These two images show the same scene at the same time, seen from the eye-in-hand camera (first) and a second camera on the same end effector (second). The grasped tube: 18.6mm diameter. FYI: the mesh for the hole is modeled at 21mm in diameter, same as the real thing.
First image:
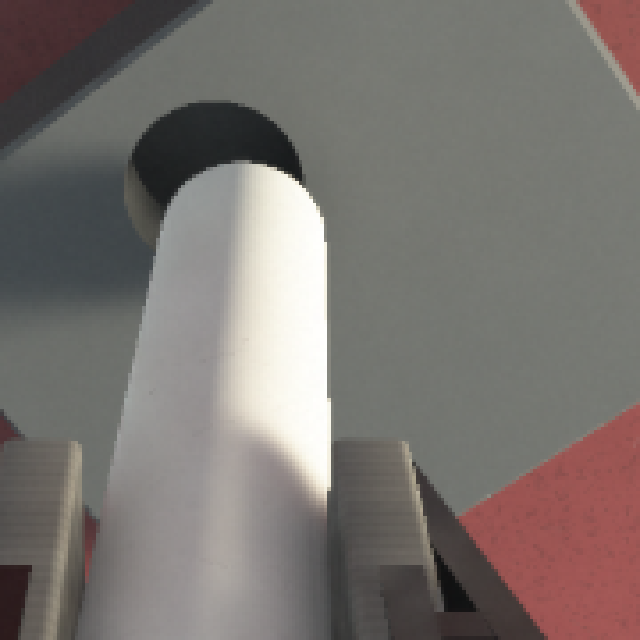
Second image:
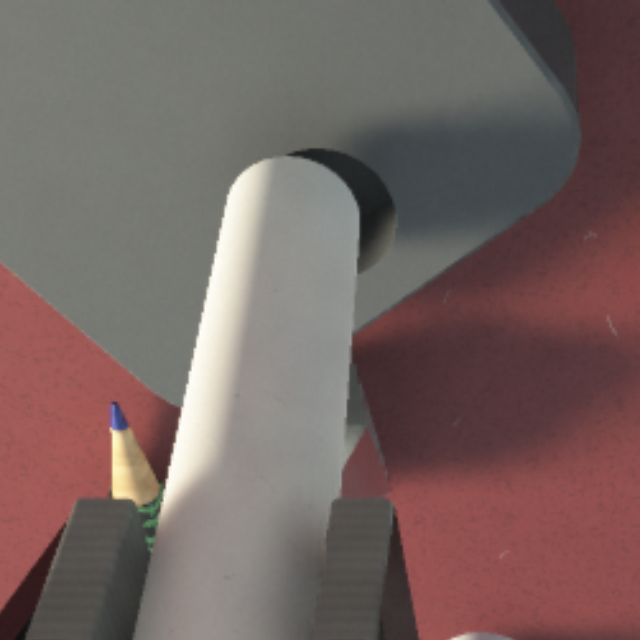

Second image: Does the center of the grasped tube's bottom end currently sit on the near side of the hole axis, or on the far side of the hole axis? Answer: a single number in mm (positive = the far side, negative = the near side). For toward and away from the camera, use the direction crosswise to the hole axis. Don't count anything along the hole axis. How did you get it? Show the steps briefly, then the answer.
The second image: tip at (293, 218), hole at (324, 216)
The first image: tip at (242, 241), hole at (214, 188)
Let g be the gap along the axis, d the offset away from the second image's camera, and s the offset to the right in the second image
s ≈ -4.2 mm
In the second image it looks 1.4 mm out along the axis: 0.51 g + 0.86 d + 0.02 s = 1.4
In the first image it looks 5.9 mm out along the axis: 0.32 g - 0.9 d - 0.31 s = 5.9
Solving: g = 7.2 mm, d = -2.5 mm
Final answer: -2.5

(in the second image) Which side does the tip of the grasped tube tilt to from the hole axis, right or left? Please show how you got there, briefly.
Tip at (293, 218)
50 mm back along its center line: (261, 444)
If it were straight, that would be at (239, 444)
The difference has a component of 21.9 px right
At about 9.01 px/mm, that's 21.9 / 9.01 = 2.4 mm
Its rear end leans asin(2.4 / 50) = 3° that way, so its tip points left
Final answer: Left

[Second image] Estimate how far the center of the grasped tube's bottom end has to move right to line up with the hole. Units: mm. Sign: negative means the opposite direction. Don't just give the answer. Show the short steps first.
Tip at (293, 218), hole at (324, 216)
Gap along the axis ≈ 7.3 mm
Pushed straight in, it lands at (299, 192)
Its miss has a component of 29.5 px left
Scale that way ≈ 7.04 px/mm
Offset = 29.5 / 7.04 = 4.2 mm
Final answer: +4.2

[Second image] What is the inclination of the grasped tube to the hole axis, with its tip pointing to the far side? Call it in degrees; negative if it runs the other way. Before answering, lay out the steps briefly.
If it were straight, the grasped tube would be seen about 31° from end-on
It's seen about 30° from end-on
Its rear end leans 31 - 30 = 1° to the near side, so its tip points to the far side
Final answer: +1
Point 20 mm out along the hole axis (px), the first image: (214, 249)
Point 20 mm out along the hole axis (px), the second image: (309, 291)
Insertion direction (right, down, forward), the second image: [0.00, -0.72, 0.70]
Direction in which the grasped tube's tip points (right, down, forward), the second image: [-0.05, -0.72, 0.70]
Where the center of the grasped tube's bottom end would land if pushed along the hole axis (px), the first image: (241, 219)

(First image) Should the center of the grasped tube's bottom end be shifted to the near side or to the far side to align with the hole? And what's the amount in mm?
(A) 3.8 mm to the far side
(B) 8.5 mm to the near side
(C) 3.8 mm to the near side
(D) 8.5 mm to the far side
C

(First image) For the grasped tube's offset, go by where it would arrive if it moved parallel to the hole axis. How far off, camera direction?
3.8 mm too far from the camera.
